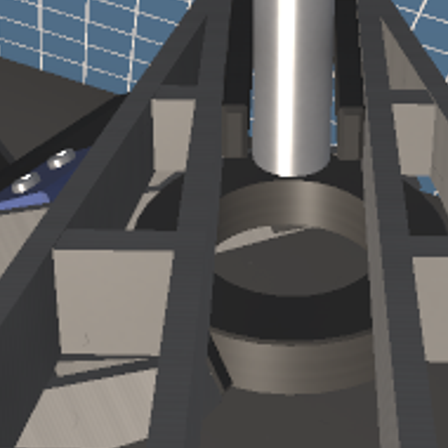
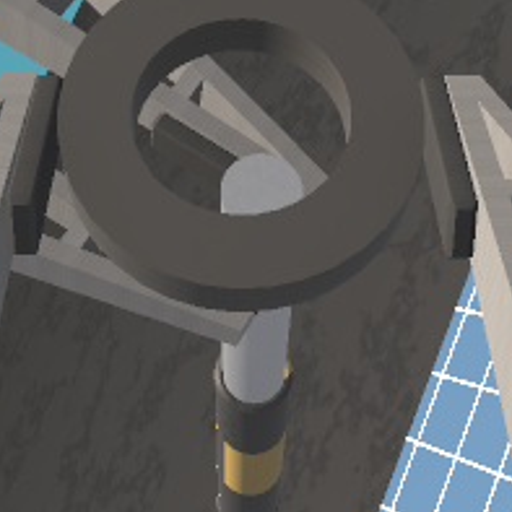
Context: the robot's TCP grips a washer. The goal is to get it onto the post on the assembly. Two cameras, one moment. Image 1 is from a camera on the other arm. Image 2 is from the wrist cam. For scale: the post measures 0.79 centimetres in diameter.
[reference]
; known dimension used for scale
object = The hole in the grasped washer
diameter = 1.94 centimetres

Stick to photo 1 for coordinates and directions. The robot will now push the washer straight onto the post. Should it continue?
Yes. It's lined up and straight, so push it straight on.
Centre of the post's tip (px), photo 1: (291, 154)
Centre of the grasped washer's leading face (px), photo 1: (290, 234)
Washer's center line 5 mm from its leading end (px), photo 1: (290, 275)
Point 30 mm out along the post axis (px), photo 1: (287, 393)
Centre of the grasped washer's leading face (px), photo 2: (240, 141)
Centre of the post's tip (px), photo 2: (261, 191)
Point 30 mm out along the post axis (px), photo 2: (268, 26)
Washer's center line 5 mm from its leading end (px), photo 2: (240, 115)
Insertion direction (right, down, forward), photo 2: [0.01, 0.57, 0.82]
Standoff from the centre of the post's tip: 7.7 mm
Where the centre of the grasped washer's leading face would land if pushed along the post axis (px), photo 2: (239, 178)
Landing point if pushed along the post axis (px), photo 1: (291, 168)
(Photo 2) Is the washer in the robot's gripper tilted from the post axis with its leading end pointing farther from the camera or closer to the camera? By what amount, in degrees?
0°
